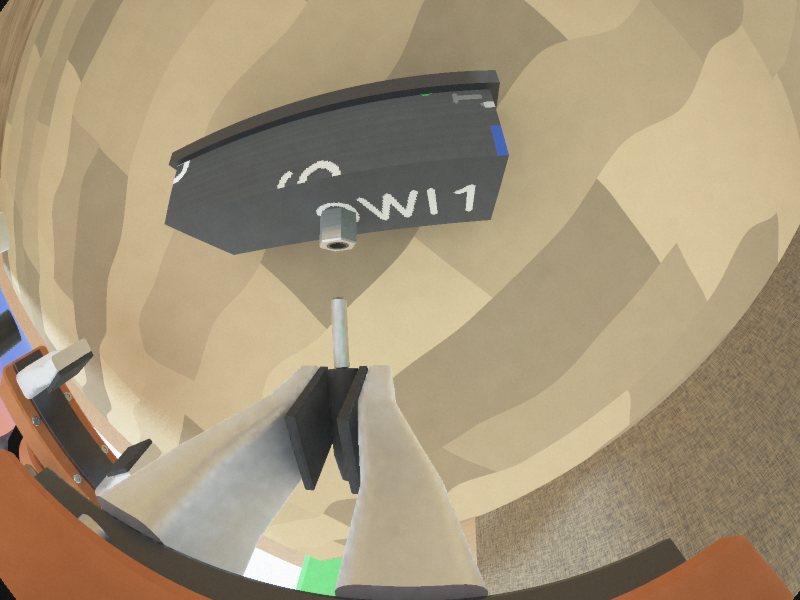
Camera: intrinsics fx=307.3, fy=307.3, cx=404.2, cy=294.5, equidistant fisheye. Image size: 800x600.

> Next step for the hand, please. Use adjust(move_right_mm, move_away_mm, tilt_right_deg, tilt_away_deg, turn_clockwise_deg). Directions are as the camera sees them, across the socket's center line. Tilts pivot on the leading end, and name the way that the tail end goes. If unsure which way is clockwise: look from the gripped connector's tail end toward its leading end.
adjust(0.0, 0.1, 0, 0, 0)
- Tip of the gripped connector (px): (338, 297)
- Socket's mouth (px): (337, 245)
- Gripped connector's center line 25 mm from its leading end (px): (344, 396)
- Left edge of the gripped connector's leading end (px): (333, 298)
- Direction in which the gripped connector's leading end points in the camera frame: [-0.07, -0.98, 0.16]
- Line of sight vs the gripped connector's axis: 81 degrees
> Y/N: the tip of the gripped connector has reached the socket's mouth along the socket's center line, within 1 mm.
No
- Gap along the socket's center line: 14 mm
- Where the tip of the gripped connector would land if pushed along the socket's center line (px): (337, 245)
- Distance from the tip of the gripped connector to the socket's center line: 0 mm
